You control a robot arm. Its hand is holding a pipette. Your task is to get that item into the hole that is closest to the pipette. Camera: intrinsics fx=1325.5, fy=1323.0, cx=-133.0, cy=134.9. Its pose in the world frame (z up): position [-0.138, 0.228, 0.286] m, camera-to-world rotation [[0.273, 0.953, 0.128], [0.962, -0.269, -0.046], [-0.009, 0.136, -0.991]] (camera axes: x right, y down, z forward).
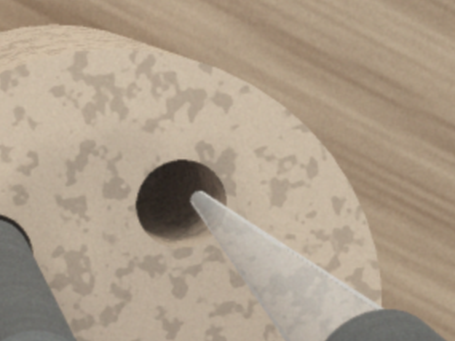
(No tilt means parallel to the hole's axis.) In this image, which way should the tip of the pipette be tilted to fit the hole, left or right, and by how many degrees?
Right, 8 degrees
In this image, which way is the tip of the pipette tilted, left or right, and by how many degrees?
Left, 8 degrees
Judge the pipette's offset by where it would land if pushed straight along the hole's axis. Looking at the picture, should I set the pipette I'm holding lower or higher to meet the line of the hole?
lower
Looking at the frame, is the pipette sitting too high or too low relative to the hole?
Too high
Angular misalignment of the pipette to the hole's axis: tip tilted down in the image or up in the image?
up
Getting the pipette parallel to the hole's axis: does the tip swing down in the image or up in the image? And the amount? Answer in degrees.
down, 10°
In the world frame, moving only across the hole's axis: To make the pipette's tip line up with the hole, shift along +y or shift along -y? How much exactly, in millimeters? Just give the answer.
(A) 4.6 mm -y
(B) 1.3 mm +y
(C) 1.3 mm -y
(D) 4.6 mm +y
D
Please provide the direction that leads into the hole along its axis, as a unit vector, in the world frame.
[0.00, 0.00, -1.00]
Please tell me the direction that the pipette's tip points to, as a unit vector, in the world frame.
[-0.21, -0.08, -0.97]
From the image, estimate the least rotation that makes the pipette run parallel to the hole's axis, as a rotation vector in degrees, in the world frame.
[5, -12, 0]
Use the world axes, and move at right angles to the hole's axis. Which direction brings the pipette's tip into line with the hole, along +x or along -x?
+x
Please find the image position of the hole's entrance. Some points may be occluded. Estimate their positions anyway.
(181, 204)
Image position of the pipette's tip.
(198, 199)
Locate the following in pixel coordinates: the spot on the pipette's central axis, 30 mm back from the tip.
(297, 295)
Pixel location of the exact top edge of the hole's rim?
(182, 159)
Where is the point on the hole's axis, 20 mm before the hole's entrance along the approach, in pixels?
(211, 229)
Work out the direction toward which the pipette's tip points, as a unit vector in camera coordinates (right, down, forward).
[-0.13, -0.31, 0.94]
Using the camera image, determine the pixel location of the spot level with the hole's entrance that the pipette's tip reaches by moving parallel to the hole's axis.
(138, 152)
